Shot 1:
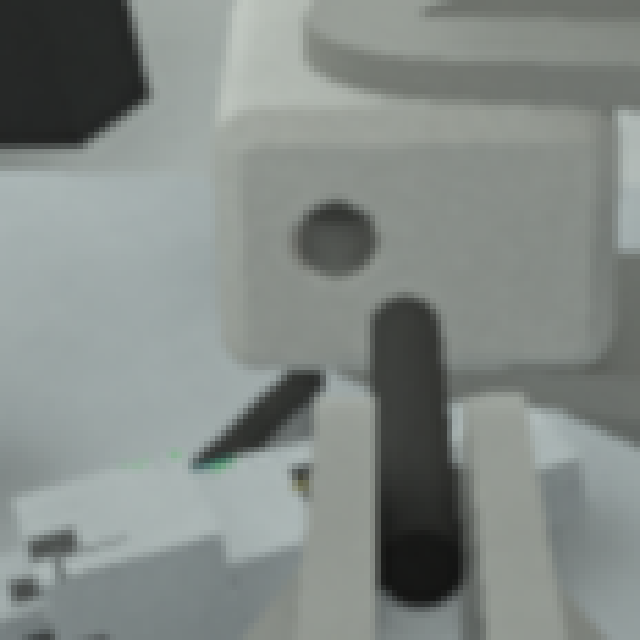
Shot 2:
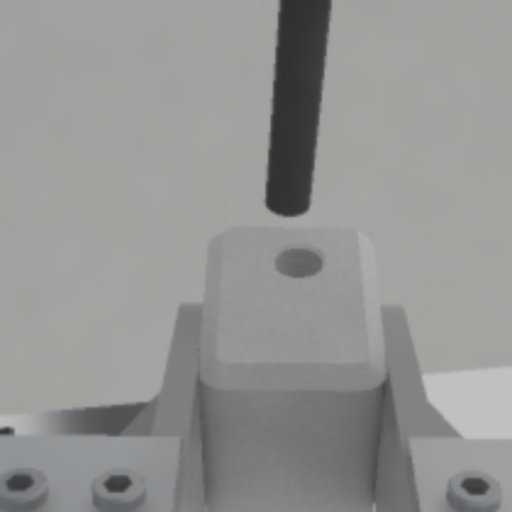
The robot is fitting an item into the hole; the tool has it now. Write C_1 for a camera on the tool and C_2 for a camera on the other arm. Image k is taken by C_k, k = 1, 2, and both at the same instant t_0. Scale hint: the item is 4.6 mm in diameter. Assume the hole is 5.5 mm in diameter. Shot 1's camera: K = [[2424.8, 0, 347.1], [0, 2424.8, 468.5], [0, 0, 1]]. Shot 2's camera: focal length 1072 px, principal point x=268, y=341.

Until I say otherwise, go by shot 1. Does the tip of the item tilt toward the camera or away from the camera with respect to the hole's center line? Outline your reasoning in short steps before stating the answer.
Tip at x=405, y=329
30 mm back along its center line: x=420, y=552
If it were straight, that would be at x=412, y=582
The difference has a component of 29.6 px toward the camera
At about 16.61 px/mm, that's 29.6 / 16.61 = 1.8 mm
Its tail end leans asin(1.8 / 30) = 3° that way, so its tip points away from the camera
Answer: Away

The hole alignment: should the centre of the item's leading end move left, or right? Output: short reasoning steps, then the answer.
Tip at x=405, y=329, hole at x=336, y=242
Gap along the axis ≈ 10.4 mm
Pushed straight in, it lands at x=403, y=261
Its miss has a component of 66.3 px right
Scale that way ≈ 15.13 px/mm
Offset = 66.3 / 15.13 = 4.4 mm
Answer: Left

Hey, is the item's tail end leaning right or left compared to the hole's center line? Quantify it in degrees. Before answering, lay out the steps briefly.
Tip at x=405, y=329
30 mm back along its center line: x=420, y=552
If it were straight, that would be at x=412, y=582
The difference has a component of 7.3 px right
At about 19.43 px/mm, that's 7.3 / 19.43 = 0.4 mm
Its tail end leans asin(0.4 / 30) = 1° that way, so its tip points left
Answer: 1 degree right

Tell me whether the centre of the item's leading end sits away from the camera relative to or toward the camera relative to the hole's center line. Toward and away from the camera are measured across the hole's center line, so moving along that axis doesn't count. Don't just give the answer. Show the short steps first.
Shot 1: tip at x=405, y=329, hole at x=336, y=242
Shot 2: tip at x=287, y=203, hole at x=298, y=260
Let g be the gap along the axis, d the offset away from shot 1's camera, and s the offset to the right in shot 1
s ≈ 4.4 mm
In shot 1 it looks 5.3 mm out along the axis: 0.4 g + 0.92 d - 0.03 s = 5.3
In shot 2 it looks 5.7 mm out along the axis: 0.8 g - 0.01 d - 0.6 s = 5.7
Solving: g = 10.4 mm, d = 1.4 mm
Answer: Away

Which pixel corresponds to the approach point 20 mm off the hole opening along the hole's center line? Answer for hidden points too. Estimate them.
x=332, y=380

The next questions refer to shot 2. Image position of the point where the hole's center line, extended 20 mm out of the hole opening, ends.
x=302, y=96

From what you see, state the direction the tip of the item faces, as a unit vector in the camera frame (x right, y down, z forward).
[-0.06, 0.74, 0.67]

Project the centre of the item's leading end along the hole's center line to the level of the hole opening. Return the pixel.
x=286, y=284

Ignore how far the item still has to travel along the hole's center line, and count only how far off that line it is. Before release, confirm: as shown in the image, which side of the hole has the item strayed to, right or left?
Left

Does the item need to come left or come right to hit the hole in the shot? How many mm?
Right, 1.3 mm
